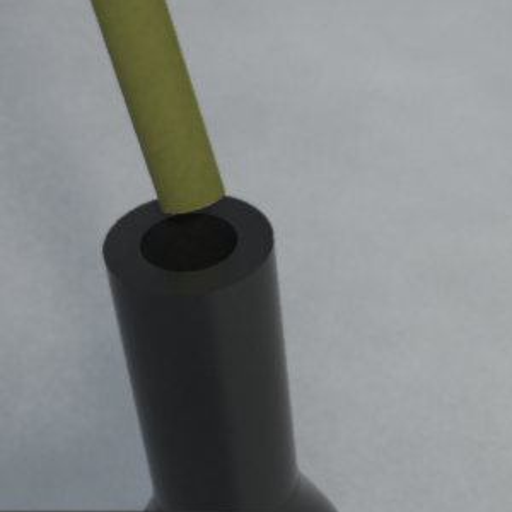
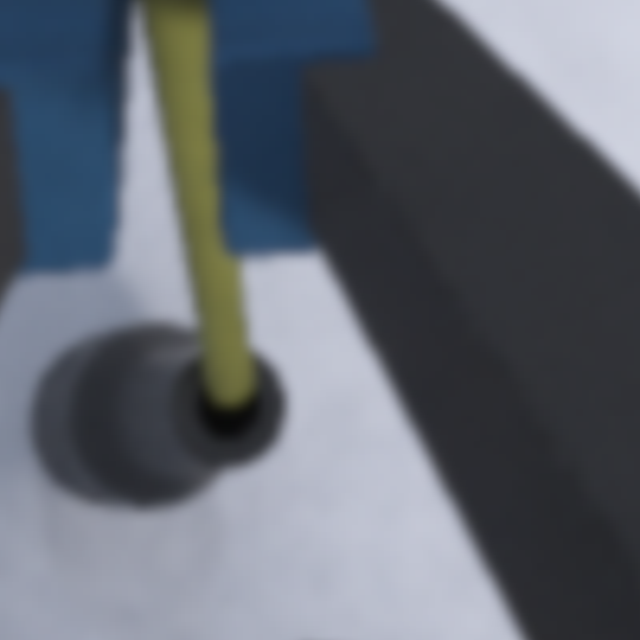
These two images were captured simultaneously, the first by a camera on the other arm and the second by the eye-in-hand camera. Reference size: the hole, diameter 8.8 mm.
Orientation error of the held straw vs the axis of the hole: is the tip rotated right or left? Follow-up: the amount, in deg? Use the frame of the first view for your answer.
9° right
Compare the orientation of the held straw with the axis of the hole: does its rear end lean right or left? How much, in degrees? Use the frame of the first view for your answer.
9° left
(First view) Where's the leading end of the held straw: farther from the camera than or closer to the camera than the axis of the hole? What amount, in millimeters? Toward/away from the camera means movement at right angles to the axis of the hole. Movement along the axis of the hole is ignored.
3.2 mm farther
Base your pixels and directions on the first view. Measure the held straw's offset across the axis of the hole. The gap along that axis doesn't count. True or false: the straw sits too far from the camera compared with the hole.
True
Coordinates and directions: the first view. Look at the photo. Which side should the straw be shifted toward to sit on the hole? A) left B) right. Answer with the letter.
A
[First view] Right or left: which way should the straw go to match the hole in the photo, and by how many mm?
Left, 1.0 mm
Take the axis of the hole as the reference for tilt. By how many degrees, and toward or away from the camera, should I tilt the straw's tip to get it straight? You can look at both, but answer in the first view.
17 degrees, away from the camera.
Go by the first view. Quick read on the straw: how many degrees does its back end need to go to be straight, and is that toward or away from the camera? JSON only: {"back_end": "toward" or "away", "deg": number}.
{"back_end": "toward", "deg": 17}
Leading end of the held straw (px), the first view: (193, 199)
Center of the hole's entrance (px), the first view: (188, 241)
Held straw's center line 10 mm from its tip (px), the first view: (159, 94)
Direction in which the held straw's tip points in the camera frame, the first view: [0.20, 0.85, 0.49]
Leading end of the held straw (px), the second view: (230, 378)
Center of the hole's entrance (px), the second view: (229, 406)
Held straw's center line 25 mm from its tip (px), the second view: (223, 328)
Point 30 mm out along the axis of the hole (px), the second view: (288, 400)
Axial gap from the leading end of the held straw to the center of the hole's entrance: 2.3 mm
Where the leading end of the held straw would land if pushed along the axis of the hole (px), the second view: (226, 379)
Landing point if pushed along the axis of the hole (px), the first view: (196, 219)
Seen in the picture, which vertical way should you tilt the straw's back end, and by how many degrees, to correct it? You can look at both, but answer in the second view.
Down, 11°
